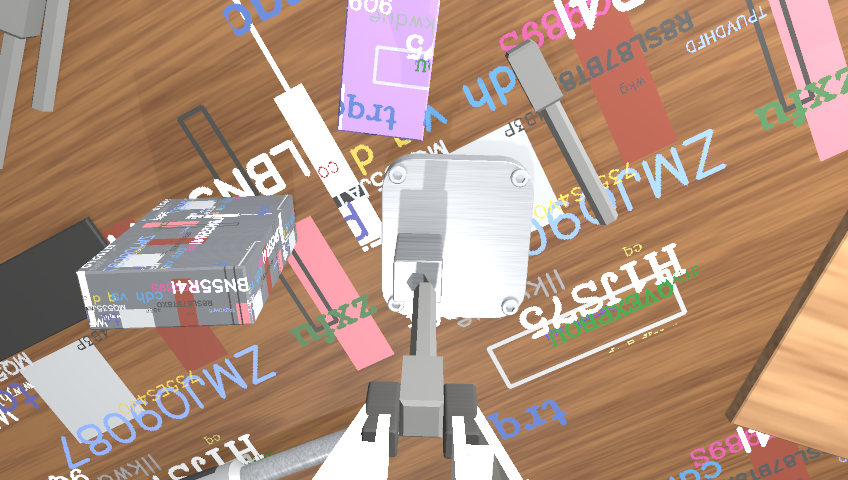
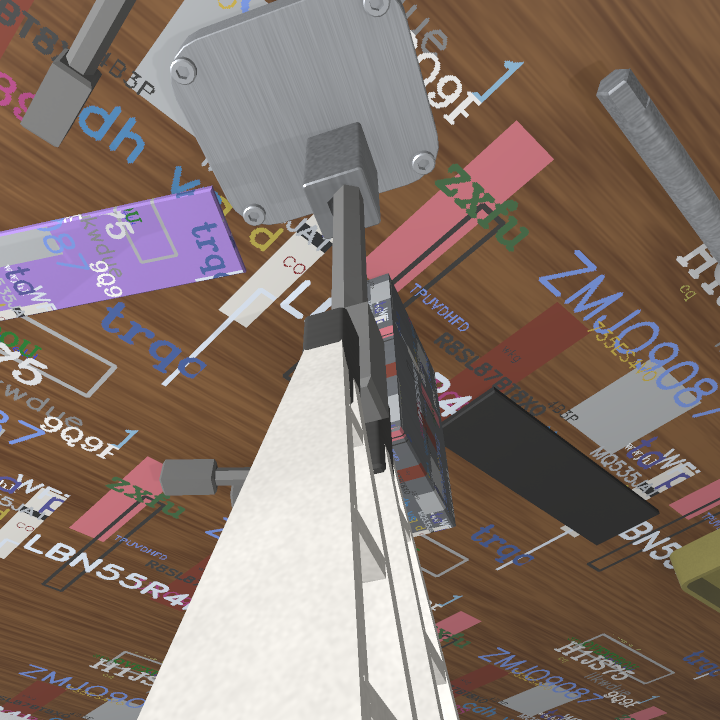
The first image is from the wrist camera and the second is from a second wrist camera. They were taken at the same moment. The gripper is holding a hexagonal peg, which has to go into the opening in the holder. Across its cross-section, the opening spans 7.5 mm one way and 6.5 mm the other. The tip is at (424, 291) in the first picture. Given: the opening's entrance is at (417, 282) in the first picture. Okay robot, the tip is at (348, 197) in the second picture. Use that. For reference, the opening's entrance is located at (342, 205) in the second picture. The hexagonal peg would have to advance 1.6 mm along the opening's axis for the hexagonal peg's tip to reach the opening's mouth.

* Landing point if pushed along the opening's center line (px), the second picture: (348, 194)
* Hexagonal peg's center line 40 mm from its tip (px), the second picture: (349, 299)

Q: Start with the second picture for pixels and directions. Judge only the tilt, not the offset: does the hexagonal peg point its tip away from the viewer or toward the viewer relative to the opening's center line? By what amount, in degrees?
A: Away, 0.1°

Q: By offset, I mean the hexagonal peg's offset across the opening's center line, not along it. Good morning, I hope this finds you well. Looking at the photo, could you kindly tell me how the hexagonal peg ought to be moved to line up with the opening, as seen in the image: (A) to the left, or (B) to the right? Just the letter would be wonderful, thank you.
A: A
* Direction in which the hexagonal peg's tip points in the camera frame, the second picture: [-0.02, -0.67, 0.74]

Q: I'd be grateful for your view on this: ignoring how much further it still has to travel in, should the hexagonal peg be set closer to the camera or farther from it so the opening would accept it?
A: farther

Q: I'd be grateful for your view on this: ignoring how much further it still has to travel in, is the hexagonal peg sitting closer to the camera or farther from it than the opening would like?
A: closer
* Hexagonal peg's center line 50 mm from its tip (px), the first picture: (422, 375)
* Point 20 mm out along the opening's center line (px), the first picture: (416, 310)
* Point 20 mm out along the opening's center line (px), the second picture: (342, 251)

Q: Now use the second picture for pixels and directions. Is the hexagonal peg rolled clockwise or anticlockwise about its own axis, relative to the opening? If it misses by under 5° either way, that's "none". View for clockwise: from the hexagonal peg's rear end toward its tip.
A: none
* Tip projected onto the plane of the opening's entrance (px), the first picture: (424, 289)

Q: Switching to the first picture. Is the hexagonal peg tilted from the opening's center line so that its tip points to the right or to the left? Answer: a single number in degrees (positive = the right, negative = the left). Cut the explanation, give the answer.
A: 0.0
